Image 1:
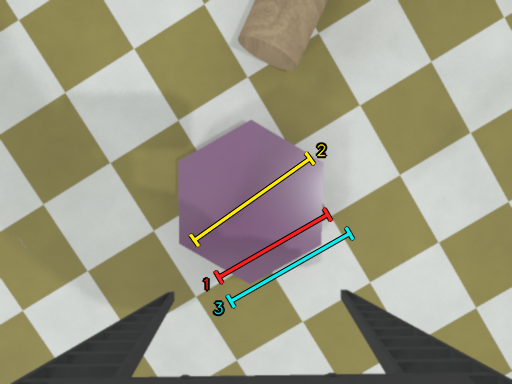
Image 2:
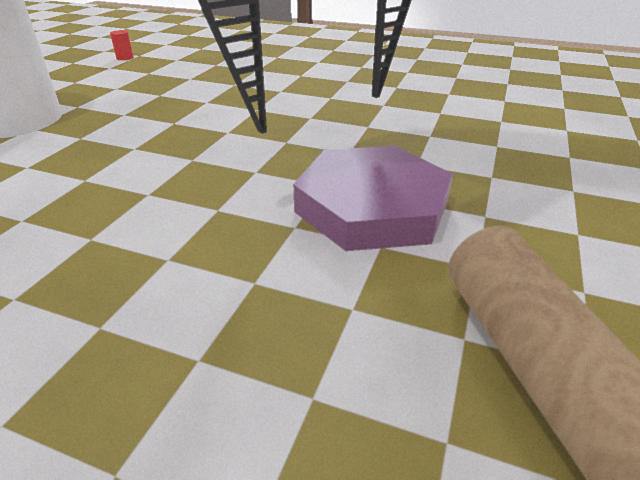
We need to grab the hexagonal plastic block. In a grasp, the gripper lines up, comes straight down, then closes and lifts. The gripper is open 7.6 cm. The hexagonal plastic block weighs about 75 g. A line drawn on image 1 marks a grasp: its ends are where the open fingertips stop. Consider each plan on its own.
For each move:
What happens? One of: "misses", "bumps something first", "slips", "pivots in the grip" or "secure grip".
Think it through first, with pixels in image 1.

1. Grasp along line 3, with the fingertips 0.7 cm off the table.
Open fingertips: (230, 301) and (349, 233)
Way in: clear.
Between the pads: nothing. They close 0.3 cm to the side of it.
Answer: misses

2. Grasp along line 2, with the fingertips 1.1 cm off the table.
Open fingertips: (194, 240) and (309, 158)
Way in: a finger hits the hexagonal plastic block at (194, 246).
Answer: bumps something first
